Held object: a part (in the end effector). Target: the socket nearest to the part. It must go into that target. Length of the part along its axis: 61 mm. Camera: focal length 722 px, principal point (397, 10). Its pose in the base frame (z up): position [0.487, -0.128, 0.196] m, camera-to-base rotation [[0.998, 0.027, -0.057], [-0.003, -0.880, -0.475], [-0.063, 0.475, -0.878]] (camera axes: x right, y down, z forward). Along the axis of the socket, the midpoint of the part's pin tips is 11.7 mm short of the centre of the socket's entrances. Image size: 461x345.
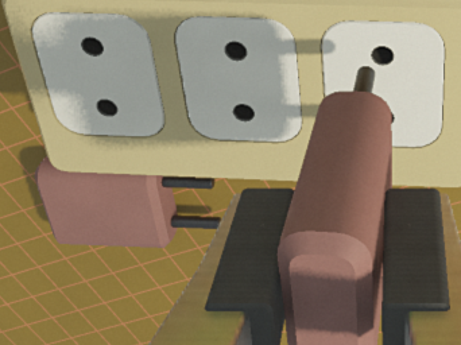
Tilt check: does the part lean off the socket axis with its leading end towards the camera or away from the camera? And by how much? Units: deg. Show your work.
If it were straight, the part would be seen about 36° from end-on
It's seen about 37° from end-on
Its back end leans 37 - 36 = 1° away from the camera, so its leading end points towards the camera
So: towards, 1°
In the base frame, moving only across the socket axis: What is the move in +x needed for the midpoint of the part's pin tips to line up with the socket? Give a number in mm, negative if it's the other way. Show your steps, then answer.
Move right ≈ 3.1 mm, along [0.99, -0.14, 0.00]
Move away from the camera ≈ 2.2 mm, along [-0.14, -0.99, 0.00]
x: 3.1 × 0.99 + 2.2 × -0.14 = 2.8 mm
So: 2.8
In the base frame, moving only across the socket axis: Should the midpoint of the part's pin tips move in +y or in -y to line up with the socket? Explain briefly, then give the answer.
Move right ≈ 3.1 mm, along [0.99, -0.14, 0.00]
Move away from the camera ≈ 2.2 mm, along [-0.14, -0.99, 0.00]
y: 3.1 × -0.14 + 2.2 × -0.99 = -2.6 mm
So: -y
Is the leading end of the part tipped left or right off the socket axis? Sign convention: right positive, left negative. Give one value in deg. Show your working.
Leading end at (367, 105)
50 mm back along its center line: (335, 272)
If it were straight, that would be at (339, 272)
The difference has a component of 3.4 px left
At about 5.64 px/mm, that's 3.4 / 5.64 = 0.6 mm
Its back end leans asin(0.6 / 50) = 1° that way, so its leading end points right
So: 1
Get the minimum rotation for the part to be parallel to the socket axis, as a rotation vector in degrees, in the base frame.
[0, 1, 0]
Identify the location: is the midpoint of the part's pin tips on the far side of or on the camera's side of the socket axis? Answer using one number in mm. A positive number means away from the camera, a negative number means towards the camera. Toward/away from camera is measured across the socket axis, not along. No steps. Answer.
-2.2
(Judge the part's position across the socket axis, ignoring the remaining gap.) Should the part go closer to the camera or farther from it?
Farther
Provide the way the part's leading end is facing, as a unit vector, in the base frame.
[0.01, 0.00, -1.00]
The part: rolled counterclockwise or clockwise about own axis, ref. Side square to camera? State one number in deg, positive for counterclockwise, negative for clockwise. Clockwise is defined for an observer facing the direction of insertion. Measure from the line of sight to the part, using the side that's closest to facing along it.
10
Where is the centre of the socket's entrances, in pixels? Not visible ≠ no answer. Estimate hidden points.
(383, 87)
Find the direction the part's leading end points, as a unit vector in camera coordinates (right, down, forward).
[0.08, -0.48, 0.88]
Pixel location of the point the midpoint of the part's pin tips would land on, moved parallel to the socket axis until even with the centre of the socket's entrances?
(372, 78)
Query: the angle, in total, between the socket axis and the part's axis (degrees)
1°
